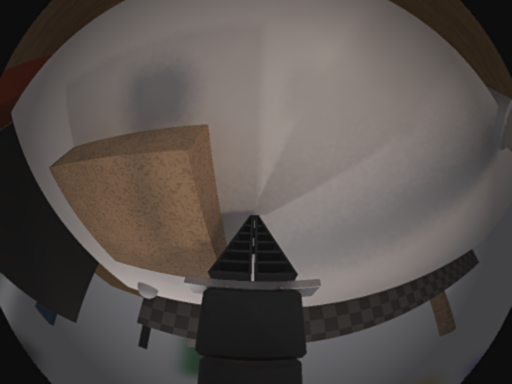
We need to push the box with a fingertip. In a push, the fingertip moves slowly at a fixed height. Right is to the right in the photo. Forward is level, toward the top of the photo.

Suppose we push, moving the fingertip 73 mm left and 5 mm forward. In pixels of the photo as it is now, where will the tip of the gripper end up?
(176, 214)

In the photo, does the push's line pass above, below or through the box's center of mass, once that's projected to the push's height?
Through it

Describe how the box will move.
It slides along with almost no turn.
